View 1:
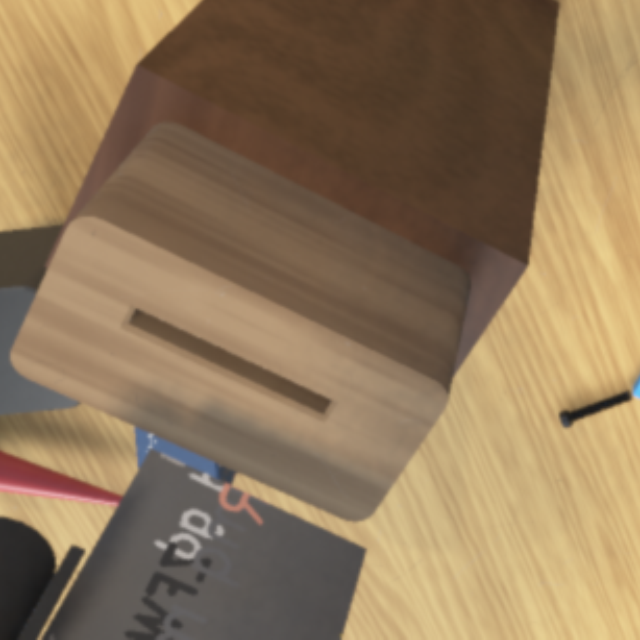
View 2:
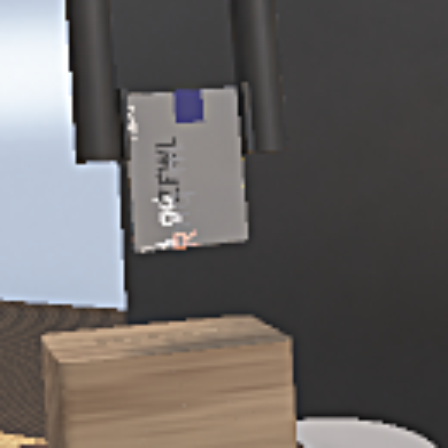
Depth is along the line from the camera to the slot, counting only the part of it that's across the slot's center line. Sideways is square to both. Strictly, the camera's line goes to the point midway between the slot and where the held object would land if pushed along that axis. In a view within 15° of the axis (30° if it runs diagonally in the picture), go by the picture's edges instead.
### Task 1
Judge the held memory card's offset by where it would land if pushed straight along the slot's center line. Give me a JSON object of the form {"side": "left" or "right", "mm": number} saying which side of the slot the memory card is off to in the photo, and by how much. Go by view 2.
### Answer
{"side": "right", "mm": 8.1}
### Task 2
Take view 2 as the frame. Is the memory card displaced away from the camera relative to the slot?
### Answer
Yes
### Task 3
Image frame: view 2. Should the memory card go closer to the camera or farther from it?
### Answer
Closer
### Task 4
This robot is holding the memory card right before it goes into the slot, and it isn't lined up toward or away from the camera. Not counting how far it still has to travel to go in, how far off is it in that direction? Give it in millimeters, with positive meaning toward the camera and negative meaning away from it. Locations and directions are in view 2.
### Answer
-2.8 mm
